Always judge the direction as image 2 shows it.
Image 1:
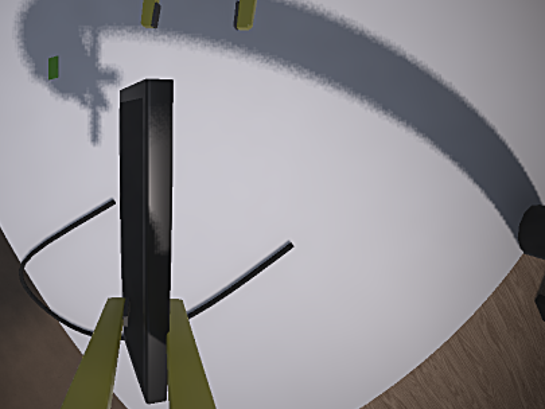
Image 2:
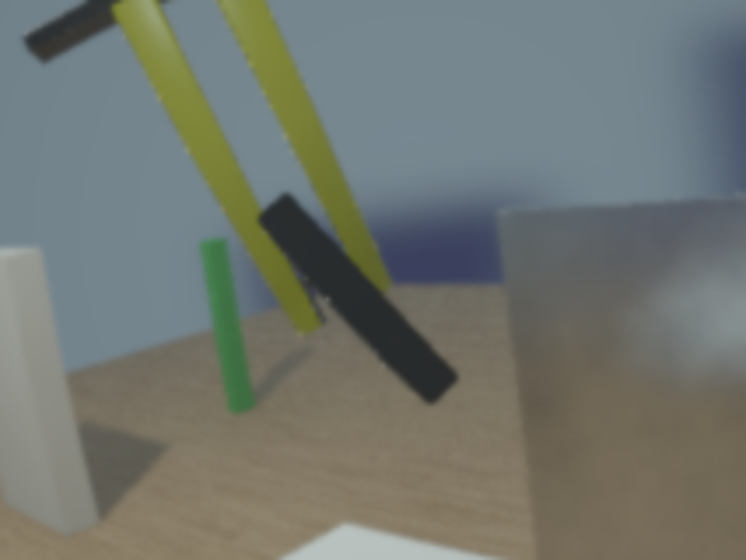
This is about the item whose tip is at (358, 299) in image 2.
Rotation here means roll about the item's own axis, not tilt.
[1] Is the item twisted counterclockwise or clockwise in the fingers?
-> counterclockwise
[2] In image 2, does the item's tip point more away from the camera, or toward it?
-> toward
